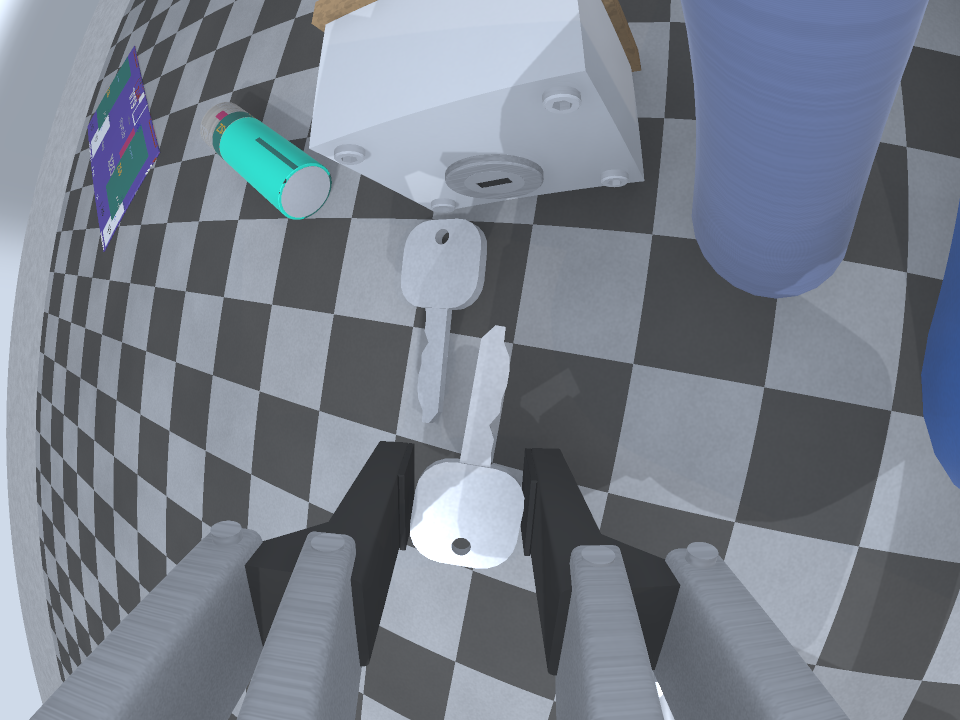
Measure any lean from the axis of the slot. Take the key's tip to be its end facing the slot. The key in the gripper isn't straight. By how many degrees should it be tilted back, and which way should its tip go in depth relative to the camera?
6°, tip away from the camera
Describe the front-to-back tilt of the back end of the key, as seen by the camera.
Leaning away from the camera
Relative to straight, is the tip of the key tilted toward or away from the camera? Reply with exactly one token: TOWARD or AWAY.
TOWARD
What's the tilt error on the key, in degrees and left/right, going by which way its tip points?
10° right
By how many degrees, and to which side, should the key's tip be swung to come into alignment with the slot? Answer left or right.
10 degrees, left
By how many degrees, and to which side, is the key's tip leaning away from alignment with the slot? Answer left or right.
10 degrees, right
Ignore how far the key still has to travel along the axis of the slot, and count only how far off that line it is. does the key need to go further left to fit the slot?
yes
